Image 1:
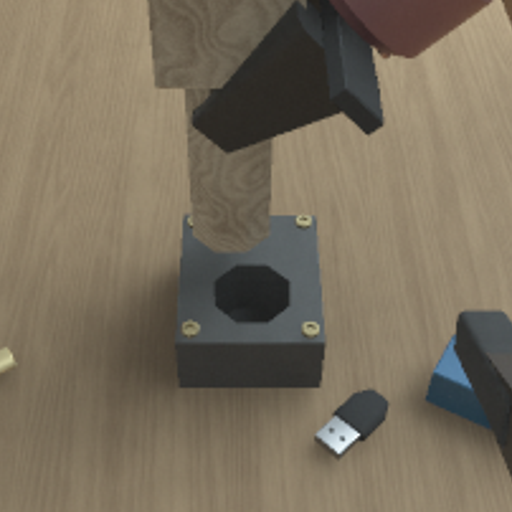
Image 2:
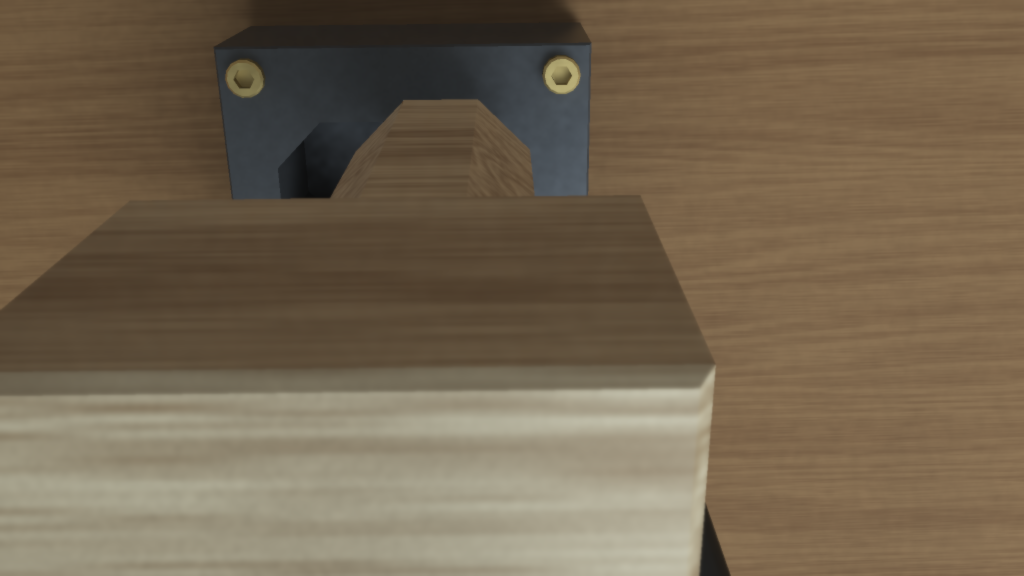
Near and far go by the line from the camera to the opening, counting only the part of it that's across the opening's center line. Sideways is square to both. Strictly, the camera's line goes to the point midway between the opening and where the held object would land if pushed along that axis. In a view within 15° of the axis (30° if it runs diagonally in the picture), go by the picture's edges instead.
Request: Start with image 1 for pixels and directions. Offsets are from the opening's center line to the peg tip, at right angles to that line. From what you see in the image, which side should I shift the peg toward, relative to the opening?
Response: The right

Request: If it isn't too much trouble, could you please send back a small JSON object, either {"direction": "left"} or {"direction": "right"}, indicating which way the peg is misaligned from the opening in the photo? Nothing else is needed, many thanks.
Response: {"direction": "left"}

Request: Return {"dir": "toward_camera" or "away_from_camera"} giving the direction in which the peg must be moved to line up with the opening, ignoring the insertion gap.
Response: {"dir": "toward_camera"}
